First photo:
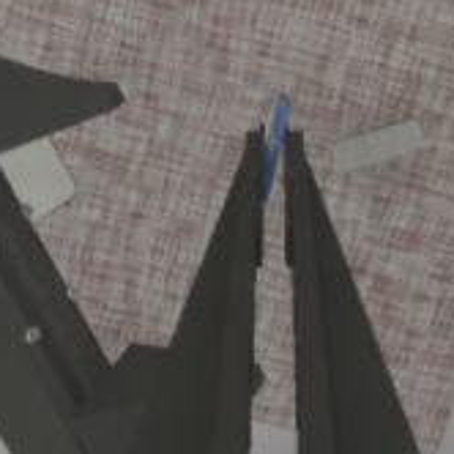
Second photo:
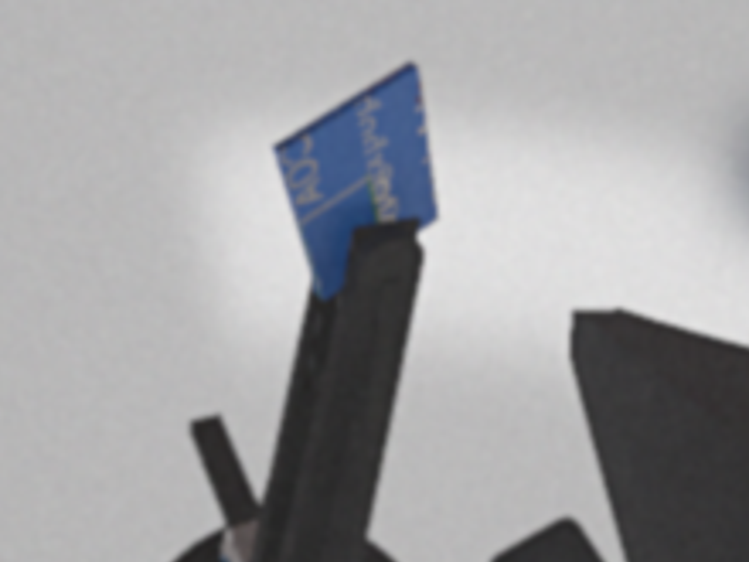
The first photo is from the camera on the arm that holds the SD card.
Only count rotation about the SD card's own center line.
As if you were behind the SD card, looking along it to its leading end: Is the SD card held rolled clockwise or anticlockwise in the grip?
Clockwise

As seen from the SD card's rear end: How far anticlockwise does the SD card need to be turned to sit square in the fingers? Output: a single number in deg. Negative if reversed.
13

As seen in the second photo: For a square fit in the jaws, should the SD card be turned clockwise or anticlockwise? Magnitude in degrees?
Clockwise, 13 degrees

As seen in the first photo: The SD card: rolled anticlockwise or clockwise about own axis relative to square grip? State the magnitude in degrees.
Clockwise, 13 degrees
